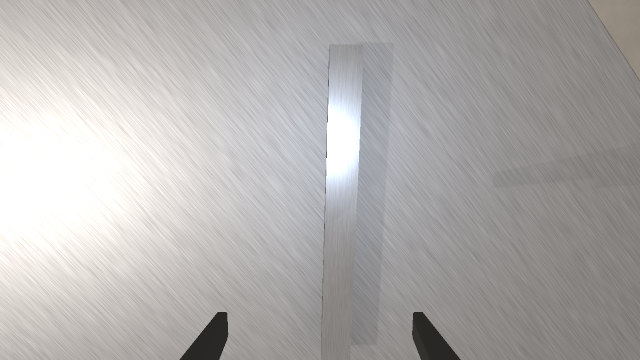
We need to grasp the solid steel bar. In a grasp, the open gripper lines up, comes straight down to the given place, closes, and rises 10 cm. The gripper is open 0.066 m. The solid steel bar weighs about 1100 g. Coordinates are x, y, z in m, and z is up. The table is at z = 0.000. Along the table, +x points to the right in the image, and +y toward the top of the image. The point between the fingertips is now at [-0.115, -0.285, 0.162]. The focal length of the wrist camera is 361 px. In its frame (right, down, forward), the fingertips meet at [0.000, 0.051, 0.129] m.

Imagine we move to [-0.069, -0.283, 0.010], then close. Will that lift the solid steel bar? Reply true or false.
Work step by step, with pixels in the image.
Open fingertips: [337, 210] and [422, 210]
Their height above the table: 0.010 m
Way in: a finger hits the solid steel bar at [334, 221].
Answer: false

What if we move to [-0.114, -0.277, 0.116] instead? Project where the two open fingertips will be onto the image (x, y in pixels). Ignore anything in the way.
[252, 253] and [390, 253]

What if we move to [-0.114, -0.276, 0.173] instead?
[220, 314] and [424, 314]
